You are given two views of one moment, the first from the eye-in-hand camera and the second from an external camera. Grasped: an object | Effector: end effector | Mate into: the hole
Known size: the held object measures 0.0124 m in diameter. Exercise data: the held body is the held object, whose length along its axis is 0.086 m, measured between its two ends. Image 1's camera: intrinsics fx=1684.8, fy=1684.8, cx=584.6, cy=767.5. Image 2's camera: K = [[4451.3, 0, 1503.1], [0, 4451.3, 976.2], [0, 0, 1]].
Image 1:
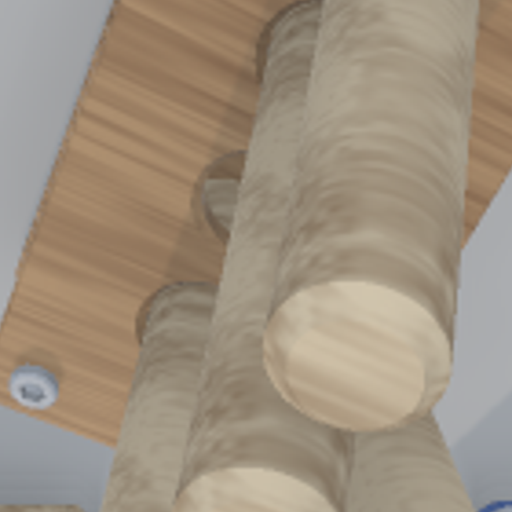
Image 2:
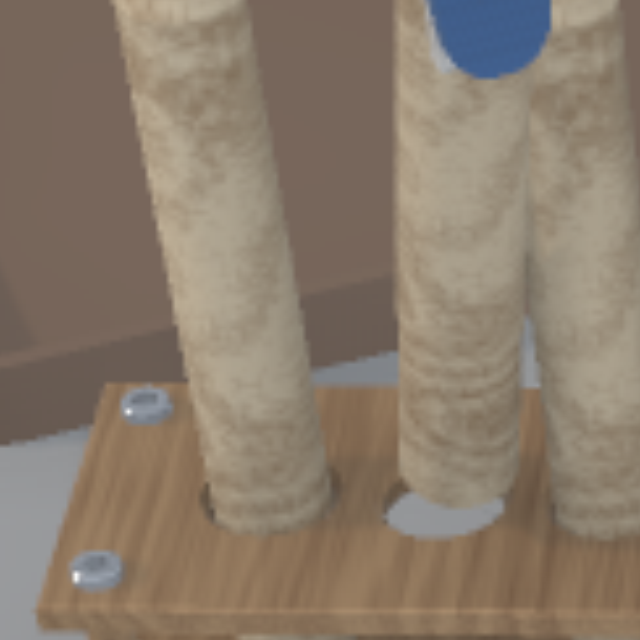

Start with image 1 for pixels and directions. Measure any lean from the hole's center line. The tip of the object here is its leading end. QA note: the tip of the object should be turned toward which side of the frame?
Right
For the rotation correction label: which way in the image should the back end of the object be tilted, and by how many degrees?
Left, 18°
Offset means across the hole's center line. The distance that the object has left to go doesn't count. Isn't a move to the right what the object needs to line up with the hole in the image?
No
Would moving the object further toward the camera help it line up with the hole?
No
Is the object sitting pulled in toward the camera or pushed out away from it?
Pulled in toward the camera, 2 mm.
